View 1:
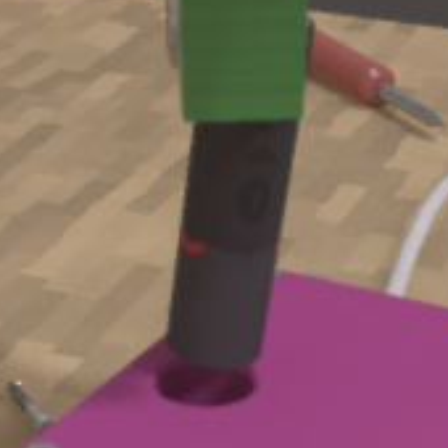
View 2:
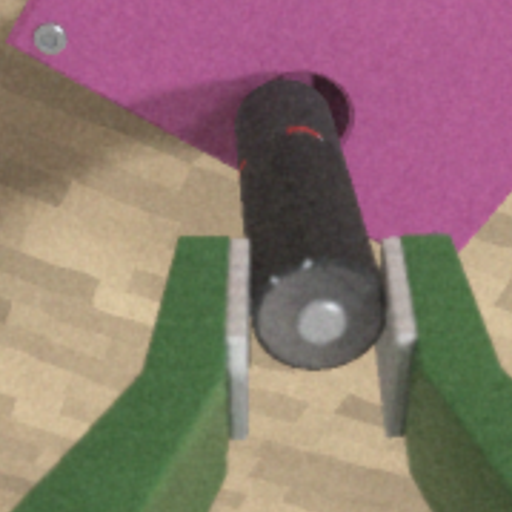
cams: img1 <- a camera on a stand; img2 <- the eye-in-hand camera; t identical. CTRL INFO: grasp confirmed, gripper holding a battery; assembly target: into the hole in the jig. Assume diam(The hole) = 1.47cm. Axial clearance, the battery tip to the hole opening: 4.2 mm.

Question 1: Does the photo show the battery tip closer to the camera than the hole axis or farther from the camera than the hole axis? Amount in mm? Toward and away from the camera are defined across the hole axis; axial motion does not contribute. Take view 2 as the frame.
Closer, 1.7 mm
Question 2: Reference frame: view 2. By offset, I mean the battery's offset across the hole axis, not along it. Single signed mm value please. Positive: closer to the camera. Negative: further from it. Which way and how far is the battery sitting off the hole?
1.7
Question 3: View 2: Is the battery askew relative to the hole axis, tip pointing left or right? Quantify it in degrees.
Left, 4 degrees
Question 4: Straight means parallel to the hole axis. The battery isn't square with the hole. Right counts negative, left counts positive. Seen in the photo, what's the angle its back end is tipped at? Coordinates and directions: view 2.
-4°
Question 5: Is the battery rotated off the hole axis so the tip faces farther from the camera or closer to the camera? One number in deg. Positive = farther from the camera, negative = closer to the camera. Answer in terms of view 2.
6
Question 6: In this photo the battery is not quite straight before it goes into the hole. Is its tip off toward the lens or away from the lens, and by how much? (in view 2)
Away from the lens, 6°
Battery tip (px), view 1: (213, 346)
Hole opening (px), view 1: (204, 380)
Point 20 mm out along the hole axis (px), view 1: (206, 254)
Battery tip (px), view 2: (283, 123)
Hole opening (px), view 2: (301, 118)
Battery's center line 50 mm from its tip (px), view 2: (320, 318)
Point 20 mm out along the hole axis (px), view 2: (305, 192)
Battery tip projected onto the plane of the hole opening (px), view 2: (282, 109)
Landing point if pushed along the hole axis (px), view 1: (212, 372)
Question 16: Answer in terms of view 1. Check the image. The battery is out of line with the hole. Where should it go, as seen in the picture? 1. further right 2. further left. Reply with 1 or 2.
2
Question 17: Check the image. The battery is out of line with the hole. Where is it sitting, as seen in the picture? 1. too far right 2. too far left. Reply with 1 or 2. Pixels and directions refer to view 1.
1
